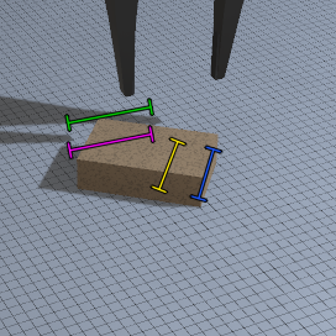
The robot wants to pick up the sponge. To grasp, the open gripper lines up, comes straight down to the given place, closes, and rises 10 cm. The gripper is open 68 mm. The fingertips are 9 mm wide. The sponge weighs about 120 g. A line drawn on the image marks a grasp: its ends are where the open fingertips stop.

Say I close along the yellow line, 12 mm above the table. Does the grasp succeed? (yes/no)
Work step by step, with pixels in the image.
Open fingertips: (159, 189) and (177, 141)
Way in: clear.
The fingers overlap it by 14 mm from their tips.
Width at the pads: 60 mm
Once gripped, the pads press on it head-on.
Weight: about 120 g
Center of mass: (148, 161), 16 mm horizontally from the middle of where it's gripped
The pads can hold that.
Answer: yes
